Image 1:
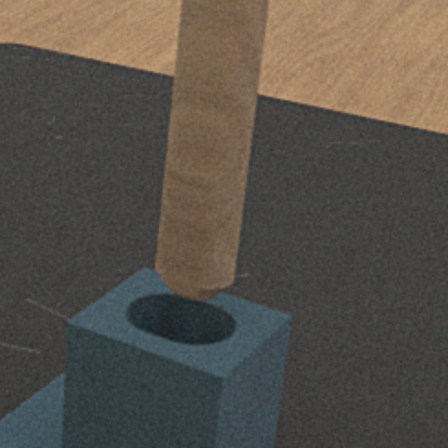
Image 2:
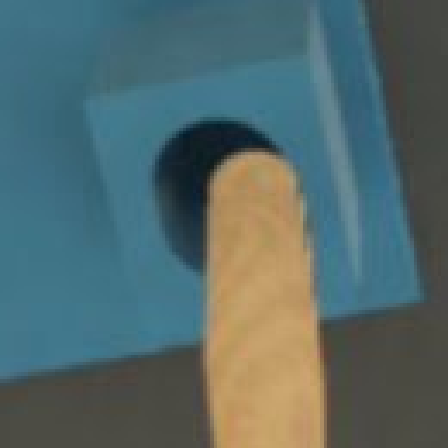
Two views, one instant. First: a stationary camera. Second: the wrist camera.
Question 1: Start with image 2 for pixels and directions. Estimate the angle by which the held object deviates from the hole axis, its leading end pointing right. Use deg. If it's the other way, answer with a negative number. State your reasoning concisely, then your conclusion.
Leading end at (257, 201)
50 mm back along its center line: (264, 350)
If it were straight, that would be at (240, 358)
The difference has a component of 21.8 px right
At about 9.09 px/mm, that's 21.8 / 9.09 = 2.4 mm
Its back end leans asin(2.4 / 50) = 3° that way, so its leading end points left
Answer: -3

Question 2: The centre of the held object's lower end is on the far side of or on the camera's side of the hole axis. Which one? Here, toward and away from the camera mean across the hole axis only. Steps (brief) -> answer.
Image 2: leading end at (257, 201), hole at (224, 200)
Image 1: leading end at (192, 291), hole at (180, 318)
Let g be the gap along the axis, d the offset away from image 2's camera, and s the offset to the right in image 2
s ≈ 4.5 mm
In image 2 it looks -0.6 mm out along the axis: 0.35 g + 0.94 d - 0.02 s = -0.6
In image 1 it looks 5.9 mm out along the axis: 0.87 g - 0.35 d + 0.33 s = 5.9
Solving: g = 4.2 mm, d = -2.1 mm
Answer: camera's side

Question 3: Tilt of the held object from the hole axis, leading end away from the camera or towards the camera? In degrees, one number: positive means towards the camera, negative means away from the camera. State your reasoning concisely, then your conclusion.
If it were straight, the held object would be seen about 20° from end-on
It's seen about 19° from end-on
Its back end leans 20 - 19 = 1° towards the camera, so its leading end points away from the camera
Answer: -1

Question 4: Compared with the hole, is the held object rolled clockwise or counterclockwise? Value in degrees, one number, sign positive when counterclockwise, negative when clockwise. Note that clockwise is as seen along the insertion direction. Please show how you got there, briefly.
Across its leading end, its midline runs from (232, 206) to (283, 196)
Matched to the hole, that would run from (232, 206) to (283, 195)
So it's rolled about 1° clockwise
Answer: -1
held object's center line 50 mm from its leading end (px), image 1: (219, 53)
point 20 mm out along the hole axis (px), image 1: (188, 230)
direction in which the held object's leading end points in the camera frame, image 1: [-0.07, 0.89, 0.45]
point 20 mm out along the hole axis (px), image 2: (215, 255)
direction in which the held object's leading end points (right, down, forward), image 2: [-0.01, -0.38, 0.93]
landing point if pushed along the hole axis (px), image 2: (259, 190)
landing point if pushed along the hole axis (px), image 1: (190, 308)

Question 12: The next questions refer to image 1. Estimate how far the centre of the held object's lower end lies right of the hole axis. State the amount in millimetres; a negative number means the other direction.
1.8

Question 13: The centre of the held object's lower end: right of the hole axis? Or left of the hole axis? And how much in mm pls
right, 1.8 mm
